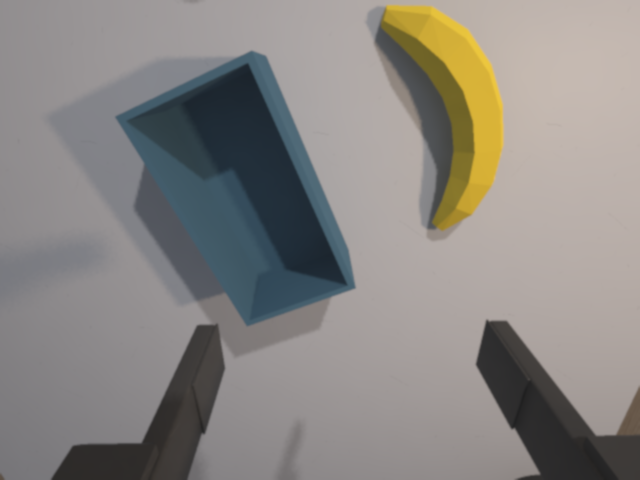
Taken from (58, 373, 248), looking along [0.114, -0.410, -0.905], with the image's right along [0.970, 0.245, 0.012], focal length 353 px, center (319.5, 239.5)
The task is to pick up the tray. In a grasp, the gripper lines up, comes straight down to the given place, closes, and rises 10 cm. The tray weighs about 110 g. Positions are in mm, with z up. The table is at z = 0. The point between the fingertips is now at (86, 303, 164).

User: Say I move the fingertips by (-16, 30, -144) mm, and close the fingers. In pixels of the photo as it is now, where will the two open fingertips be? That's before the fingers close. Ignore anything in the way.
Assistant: (256, 148) and (381, 146)

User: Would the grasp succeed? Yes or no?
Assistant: Yes

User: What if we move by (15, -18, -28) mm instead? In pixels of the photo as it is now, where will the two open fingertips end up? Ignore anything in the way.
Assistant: (270, 338) and (466, 336)

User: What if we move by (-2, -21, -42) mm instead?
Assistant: (235, 315) and (416, 312)

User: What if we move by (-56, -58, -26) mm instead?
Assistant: (86, 383) and (274, 380)

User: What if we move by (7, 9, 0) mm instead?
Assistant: (250, 327) and (516, 323)
